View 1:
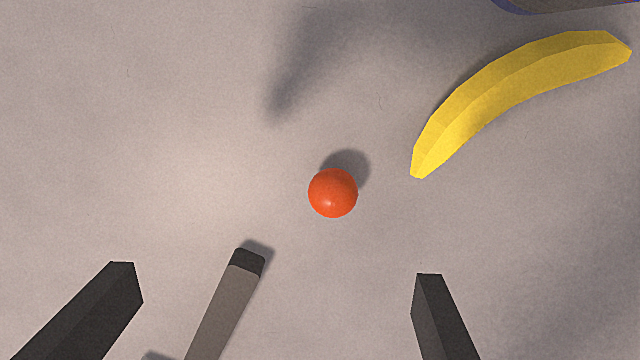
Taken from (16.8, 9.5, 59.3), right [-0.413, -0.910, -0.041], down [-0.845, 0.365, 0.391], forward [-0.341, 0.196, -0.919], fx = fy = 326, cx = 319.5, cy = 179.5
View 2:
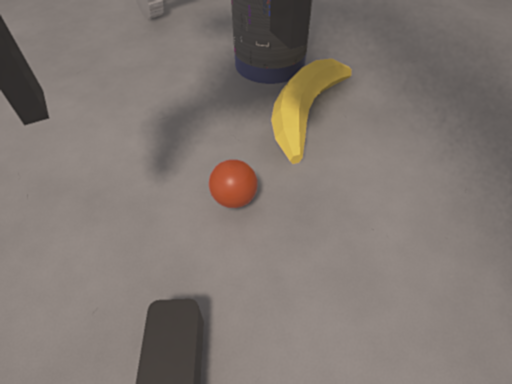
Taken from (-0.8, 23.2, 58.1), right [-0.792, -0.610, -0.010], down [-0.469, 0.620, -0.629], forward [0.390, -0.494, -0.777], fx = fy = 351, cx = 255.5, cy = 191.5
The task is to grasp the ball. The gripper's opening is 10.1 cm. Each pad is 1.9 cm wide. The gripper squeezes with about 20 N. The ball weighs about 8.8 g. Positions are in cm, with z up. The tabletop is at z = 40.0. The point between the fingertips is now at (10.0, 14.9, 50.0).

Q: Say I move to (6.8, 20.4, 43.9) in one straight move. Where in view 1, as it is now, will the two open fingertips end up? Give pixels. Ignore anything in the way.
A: (152, 281) and (318, 288)

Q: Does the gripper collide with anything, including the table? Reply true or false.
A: false

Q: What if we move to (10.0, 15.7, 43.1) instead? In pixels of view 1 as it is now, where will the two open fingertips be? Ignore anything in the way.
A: (194, 204) and (371, 210)

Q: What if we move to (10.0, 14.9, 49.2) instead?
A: (149, 269) and (408, 279)
